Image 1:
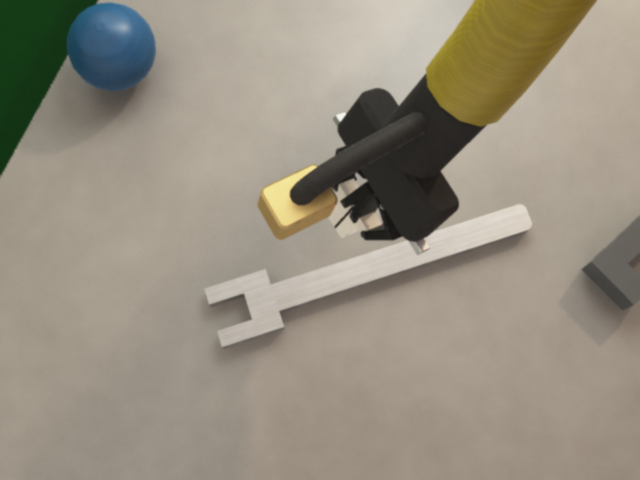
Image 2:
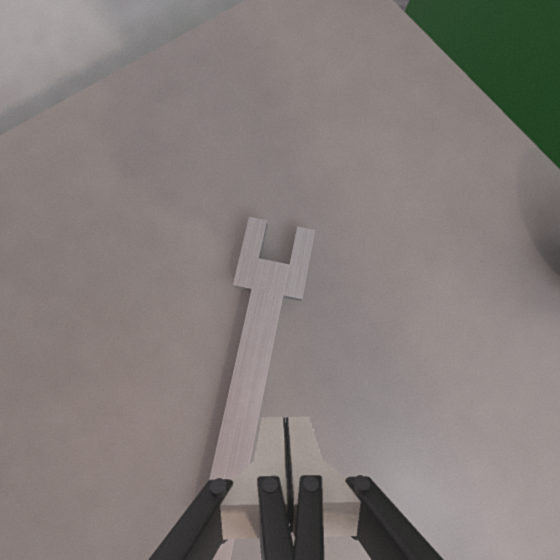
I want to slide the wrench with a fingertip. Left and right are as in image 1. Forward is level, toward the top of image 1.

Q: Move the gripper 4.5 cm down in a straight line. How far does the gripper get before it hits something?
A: All the way
